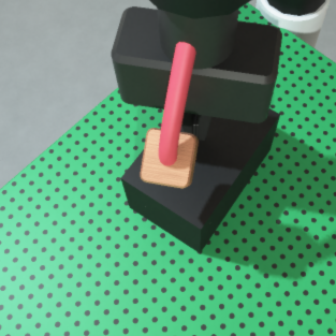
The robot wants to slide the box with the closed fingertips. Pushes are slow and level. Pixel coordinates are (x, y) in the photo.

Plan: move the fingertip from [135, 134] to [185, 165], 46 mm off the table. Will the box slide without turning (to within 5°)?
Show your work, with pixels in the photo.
In the photo, it goes mostly right.
The center of mass is at [202, 162].
The push's line passes below the center of mass.
Pushing right, below the center of mass, turns it counterclockwise.
Answer: No
